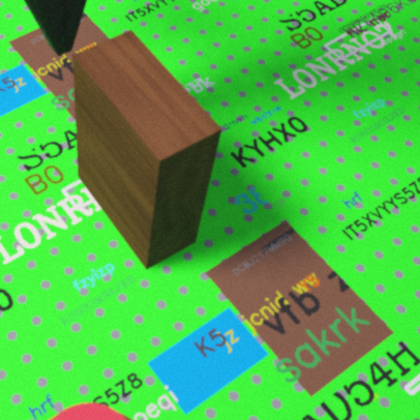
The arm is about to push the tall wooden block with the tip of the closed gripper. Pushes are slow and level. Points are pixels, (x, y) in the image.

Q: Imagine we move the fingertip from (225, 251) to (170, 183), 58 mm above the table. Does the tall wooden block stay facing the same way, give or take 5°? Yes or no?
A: Yes
